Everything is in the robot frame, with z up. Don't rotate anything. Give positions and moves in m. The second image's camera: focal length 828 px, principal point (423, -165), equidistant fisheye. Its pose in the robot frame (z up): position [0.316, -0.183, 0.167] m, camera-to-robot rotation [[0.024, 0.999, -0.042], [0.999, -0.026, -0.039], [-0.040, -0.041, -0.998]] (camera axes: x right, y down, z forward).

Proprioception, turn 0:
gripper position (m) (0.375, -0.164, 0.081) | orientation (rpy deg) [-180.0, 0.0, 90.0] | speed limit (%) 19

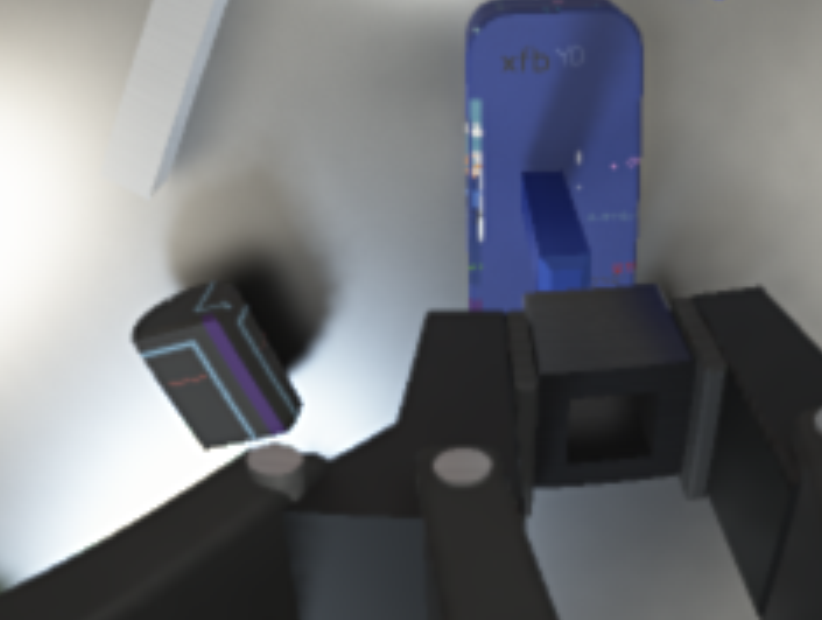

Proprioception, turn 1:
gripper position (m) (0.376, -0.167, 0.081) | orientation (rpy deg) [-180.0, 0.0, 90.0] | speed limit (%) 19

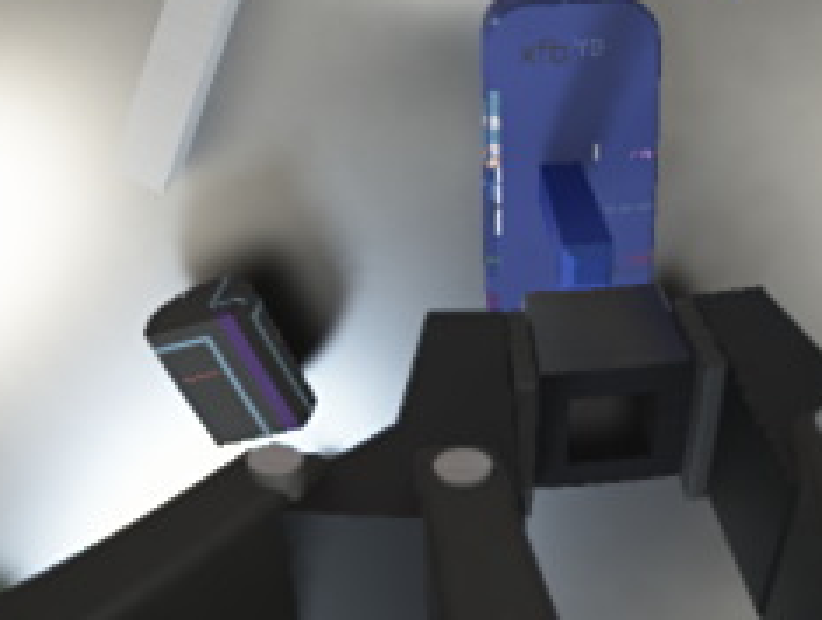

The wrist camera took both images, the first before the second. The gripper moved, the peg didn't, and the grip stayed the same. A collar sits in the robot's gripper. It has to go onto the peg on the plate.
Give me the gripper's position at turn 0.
(0.375, -0.164, 0.081)
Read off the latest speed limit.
19%
